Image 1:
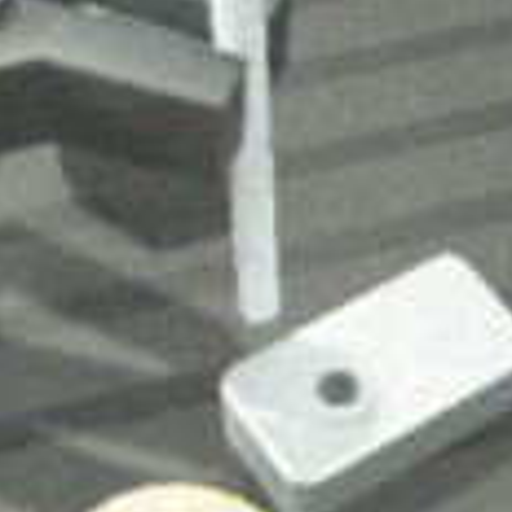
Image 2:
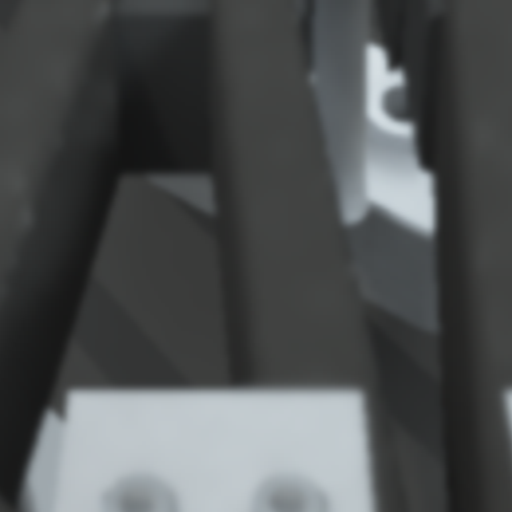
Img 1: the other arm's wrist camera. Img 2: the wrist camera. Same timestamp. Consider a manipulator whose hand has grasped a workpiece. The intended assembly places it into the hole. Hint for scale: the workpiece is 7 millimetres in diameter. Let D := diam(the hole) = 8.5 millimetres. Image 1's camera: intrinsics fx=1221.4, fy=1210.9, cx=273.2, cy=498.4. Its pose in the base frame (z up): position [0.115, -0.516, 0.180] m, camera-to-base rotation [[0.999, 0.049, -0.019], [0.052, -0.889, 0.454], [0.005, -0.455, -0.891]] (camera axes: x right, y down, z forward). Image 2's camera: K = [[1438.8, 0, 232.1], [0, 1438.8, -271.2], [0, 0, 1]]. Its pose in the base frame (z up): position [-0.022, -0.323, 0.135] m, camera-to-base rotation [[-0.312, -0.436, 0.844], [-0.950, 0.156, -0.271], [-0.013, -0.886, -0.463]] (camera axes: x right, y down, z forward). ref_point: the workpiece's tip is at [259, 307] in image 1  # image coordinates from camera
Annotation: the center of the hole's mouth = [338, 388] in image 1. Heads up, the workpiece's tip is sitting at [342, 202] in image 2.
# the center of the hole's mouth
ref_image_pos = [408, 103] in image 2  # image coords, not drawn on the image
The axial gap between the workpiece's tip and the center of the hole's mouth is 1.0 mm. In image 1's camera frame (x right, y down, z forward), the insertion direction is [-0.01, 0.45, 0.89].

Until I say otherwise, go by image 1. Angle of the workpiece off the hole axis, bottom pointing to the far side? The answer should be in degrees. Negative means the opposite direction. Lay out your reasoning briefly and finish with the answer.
If it were straight, the workpiece would be seen about 36° from end-on
It's seen about 39° from end-on
Its rear end leans 39 - 36 = 3° to the far side, so its bottom points to the near side
So: -3
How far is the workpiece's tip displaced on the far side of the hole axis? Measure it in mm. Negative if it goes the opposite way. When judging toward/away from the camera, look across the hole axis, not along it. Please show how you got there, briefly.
Image 1: bottom at [259, 307], hole at [338, 388]
Image 2: bottom at [342, 202], hole at [408, 103]
Let g be the gap along the axis, d the offset away from image 1's camera, and s the offset to the right in image 1
s ≈ -15.3 mm
In image 1 it looks 13.8 mm out along the axis: 0.54 g + 0.84 d + 0.05 s = 13.8
In image 2 it looks -13.4 mm out along the axis: 0.74 g - 0.3 d + 0.59 s = -13.4
Solving: g = 0.9 mm, d = 16.8 mm
So: 16.8
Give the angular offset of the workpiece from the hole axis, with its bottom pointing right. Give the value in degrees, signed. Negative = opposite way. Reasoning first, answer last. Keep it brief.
Bottom at [259, 307]
50 mm back along its center line: [244, 100]
If it were straight, that would be at [258, 113]
The difference has a component of 14.4 px left
At about 6.54 px/mm, that's 14.4 / 6.54 = 2.2 mm
Its rear end leans asin(2.2 / 50) = 3° that way, so its bottom points right
So: 3
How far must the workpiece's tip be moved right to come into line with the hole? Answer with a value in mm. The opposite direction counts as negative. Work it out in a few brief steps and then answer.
Bottom at [259, 307], hole at [338, 388]
Gap along the axis ≈ 1.0 mm
Pushed straight in, it lands at [259, 311]
Its miss has a component of 82.0 px left
Scale that way ≈ 5.37 px/mm
Offset = 82.0 / 5.37 = 15.3 mm
So: 15.3
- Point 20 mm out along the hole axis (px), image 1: [344, 325]
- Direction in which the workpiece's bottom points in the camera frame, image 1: [0.04, 0.51, 0.86]
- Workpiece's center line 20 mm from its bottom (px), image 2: [340, 92]
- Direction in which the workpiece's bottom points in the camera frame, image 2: [0.05, 0.86, 0.51]
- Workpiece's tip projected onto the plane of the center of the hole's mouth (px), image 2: [342, 208]
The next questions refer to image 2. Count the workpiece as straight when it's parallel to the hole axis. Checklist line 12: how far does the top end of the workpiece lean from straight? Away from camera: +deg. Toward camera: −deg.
-4°
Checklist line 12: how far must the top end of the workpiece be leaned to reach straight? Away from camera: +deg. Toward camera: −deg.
4°
